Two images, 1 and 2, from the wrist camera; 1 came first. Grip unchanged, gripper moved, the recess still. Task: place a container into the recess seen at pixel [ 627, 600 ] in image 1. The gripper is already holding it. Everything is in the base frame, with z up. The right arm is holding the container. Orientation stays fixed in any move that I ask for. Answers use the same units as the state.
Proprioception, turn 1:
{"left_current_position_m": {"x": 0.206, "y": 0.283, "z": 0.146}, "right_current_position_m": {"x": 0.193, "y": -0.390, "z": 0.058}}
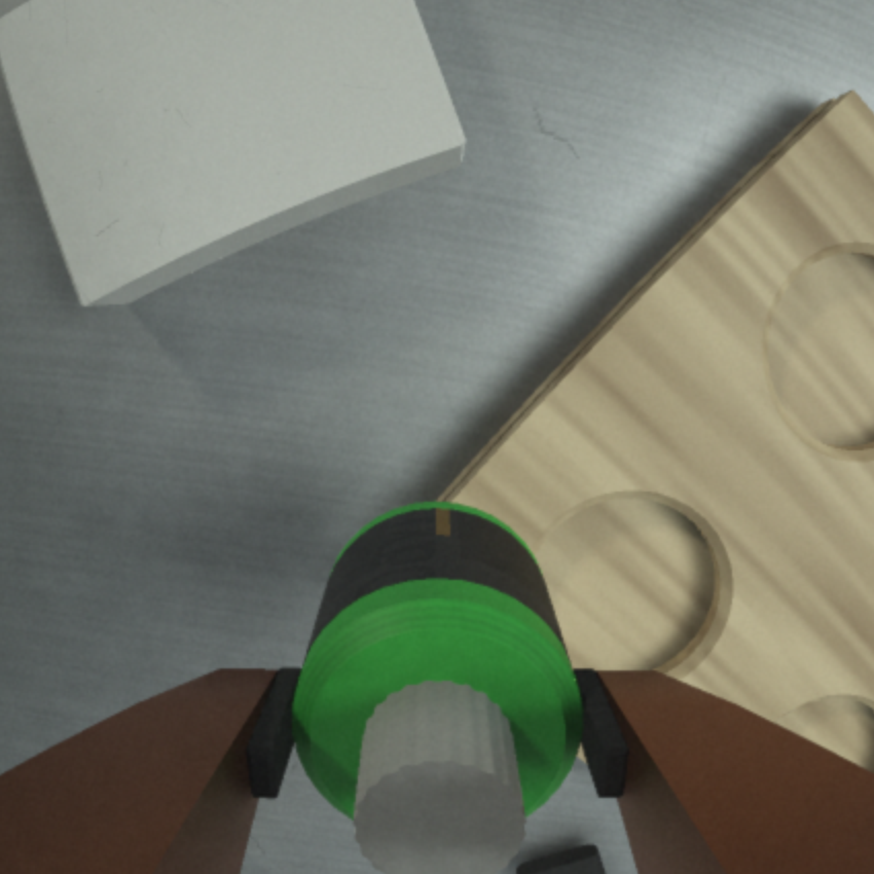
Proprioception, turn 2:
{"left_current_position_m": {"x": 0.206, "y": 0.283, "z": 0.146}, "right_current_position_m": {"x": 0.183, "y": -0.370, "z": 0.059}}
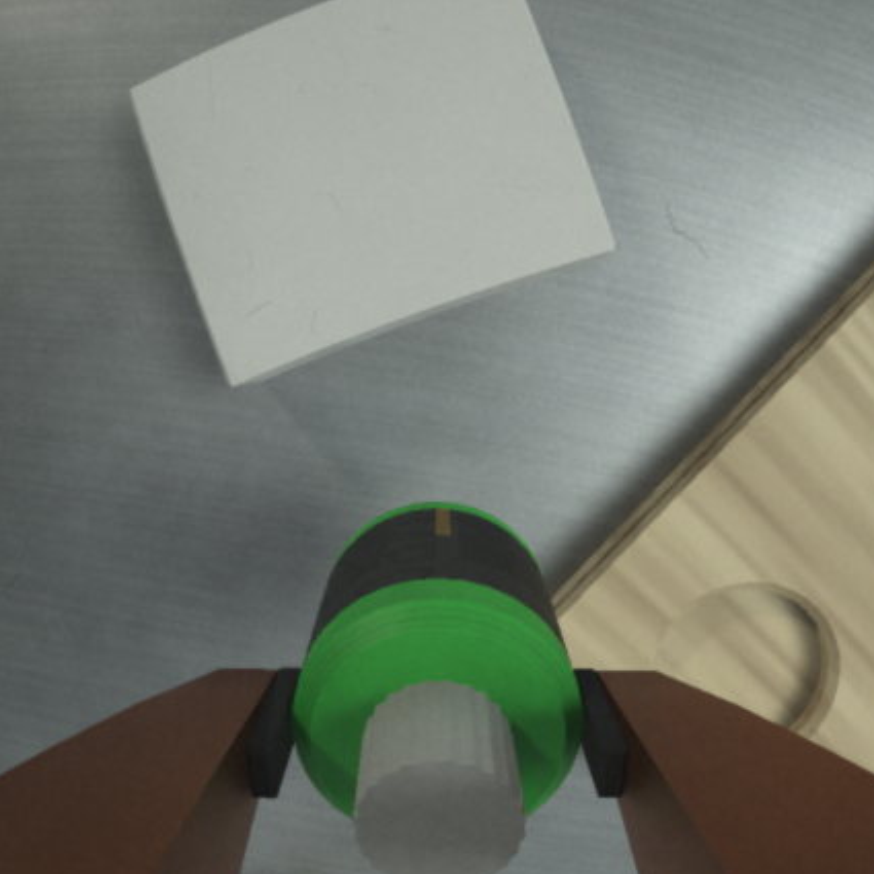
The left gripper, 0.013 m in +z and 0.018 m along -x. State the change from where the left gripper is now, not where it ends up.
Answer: {"x": -0.018, "y": 0.000, "z": 0.013}
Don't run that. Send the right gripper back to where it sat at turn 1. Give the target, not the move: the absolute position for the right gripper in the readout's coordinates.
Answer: {"x": 0.193, "y": -0.390, "z": 0.058}
